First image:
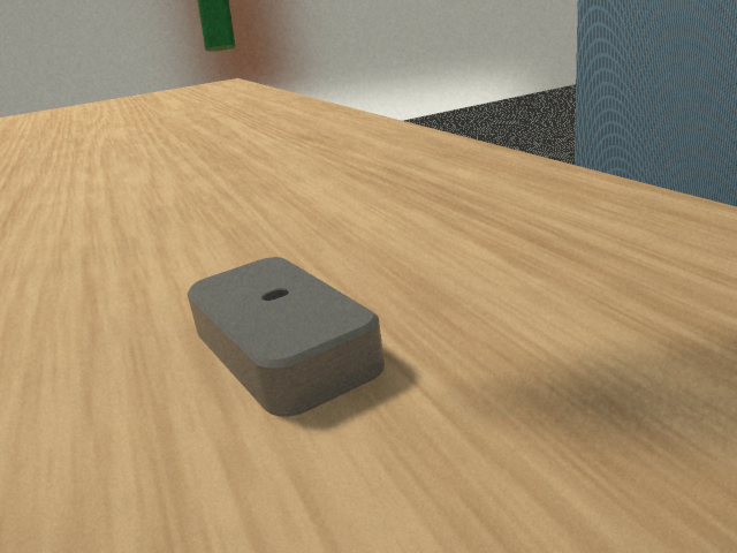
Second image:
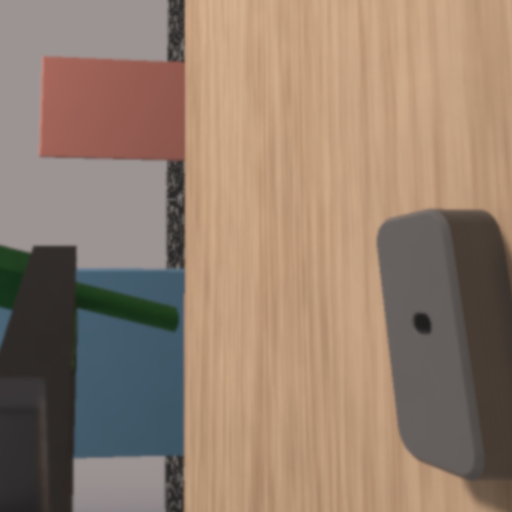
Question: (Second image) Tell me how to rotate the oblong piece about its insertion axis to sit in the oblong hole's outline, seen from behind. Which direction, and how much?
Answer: Counterclockwise, 34 degrees
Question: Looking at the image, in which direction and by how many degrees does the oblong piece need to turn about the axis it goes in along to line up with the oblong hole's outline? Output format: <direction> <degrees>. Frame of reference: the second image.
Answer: counterclockwise 34
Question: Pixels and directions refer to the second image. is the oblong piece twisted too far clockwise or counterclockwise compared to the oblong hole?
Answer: clockwise
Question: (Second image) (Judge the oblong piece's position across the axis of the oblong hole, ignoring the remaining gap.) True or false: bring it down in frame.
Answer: True
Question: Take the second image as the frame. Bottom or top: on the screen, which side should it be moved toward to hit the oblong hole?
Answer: bottom
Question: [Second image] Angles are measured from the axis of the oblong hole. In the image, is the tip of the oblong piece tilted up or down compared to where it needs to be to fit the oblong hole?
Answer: down
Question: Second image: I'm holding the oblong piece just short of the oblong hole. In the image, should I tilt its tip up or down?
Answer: Up
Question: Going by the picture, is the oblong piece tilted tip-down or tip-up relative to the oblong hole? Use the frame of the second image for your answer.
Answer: tip-down
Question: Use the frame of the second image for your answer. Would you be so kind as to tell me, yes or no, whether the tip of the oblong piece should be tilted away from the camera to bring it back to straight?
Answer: No
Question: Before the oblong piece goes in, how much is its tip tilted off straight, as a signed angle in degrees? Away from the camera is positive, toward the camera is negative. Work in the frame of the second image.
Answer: +9°
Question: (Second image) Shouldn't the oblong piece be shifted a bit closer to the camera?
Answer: Yes
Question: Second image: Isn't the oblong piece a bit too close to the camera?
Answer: No
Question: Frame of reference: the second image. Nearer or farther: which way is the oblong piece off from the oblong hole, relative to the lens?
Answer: Farther
